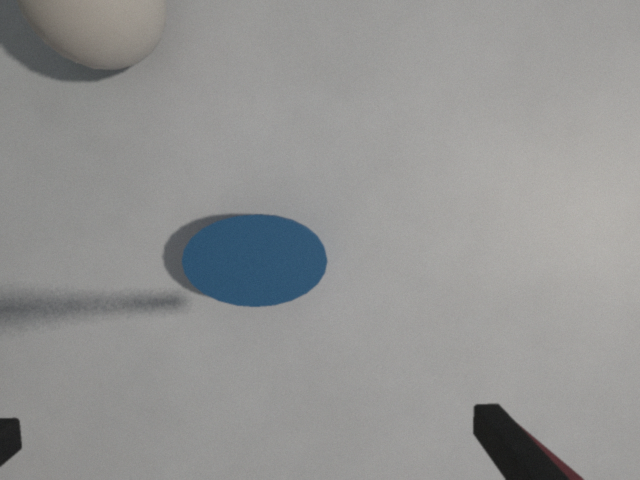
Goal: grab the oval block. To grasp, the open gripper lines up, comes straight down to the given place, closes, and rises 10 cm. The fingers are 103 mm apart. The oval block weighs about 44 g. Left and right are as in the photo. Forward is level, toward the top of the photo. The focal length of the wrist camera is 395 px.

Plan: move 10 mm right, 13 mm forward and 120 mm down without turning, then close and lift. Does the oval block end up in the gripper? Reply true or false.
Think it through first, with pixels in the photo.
Open fingertips: (205, 278) and (400, 273)
Their height above the table: 9 mm
Way in: a finger hits the oval block at (199, 275).
Answer: false

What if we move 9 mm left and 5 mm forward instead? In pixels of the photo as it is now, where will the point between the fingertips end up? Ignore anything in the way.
(208, 405)

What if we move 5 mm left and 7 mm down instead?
(235, 409)
